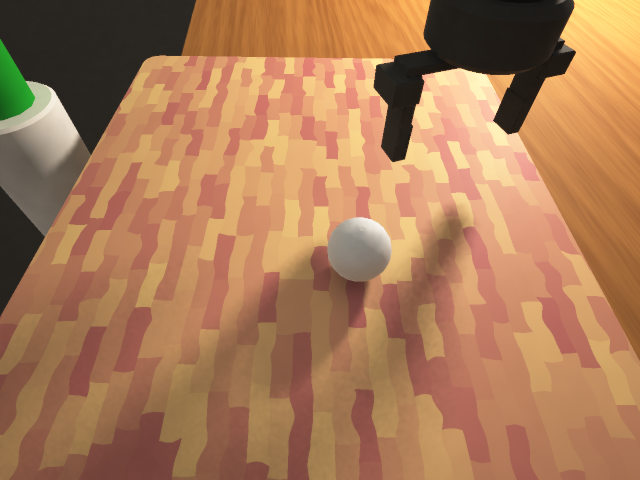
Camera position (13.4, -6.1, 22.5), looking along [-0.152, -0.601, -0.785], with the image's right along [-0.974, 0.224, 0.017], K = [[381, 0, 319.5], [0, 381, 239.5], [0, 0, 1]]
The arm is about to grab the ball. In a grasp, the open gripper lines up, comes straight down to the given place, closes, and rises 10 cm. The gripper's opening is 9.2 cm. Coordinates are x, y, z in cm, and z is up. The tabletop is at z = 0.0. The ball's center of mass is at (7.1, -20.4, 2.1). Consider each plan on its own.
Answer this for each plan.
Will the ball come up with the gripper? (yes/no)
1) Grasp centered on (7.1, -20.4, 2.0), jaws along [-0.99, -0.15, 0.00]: yes
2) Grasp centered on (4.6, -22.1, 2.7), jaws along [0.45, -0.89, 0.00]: no
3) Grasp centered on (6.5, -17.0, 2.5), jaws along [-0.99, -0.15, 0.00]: no
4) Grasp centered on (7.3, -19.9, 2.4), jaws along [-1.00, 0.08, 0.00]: yes
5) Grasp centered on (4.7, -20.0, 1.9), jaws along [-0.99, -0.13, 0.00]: yes
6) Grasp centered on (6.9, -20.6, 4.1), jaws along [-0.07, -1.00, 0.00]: no
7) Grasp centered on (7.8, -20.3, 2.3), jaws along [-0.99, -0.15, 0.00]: yes
